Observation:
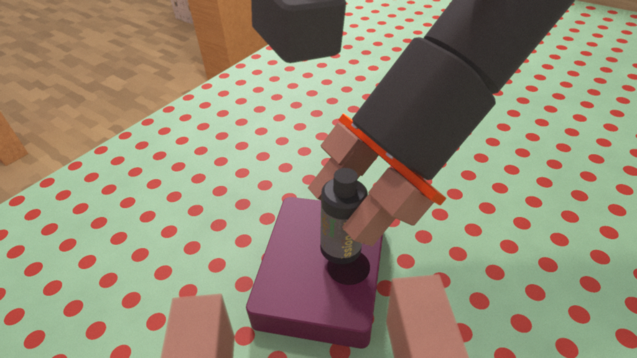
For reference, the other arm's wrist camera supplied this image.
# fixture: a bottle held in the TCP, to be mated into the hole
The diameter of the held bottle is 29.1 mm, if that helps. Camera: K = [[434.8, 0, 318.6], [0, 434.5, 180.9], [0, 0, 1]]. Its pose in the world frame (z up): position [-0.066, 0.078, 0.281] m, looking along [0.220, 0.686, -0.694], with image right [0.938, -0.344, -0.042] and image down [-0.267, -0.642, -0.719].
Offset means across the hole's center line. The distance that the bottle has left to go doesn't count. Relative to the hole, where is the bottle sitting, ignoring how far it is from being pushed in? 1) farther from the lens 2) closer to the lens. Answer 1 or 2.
1

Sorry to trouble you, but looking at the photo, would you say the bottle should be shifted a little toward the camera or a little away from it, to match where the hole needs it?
toward

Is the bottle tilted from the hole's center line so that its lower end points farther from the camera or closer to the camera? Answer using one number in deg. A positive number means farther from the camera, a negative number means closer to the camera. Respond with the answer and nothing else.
-2

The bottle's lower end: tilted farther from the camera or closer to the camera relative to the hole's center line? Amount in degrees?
2 degrees closer

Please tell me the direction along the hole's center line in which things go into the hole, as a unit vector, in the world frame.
[0.00, 0.00, -1.00]

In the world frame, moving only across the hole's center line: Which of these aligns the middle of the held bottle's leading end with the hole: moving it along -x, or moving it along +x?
+x

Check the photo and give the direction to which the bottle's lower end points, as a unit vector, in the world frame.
[-0.06, -0.02, -1.00]
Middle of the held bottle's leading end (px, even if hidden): [340, 249]
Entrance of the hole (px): [348, 266]
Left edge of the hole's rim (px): [327, 266]
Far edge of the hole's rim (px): [348, 249]
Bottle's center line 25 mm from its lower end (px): [342, 225]
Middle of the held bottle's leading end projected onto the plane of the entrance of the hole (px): [340, 256]
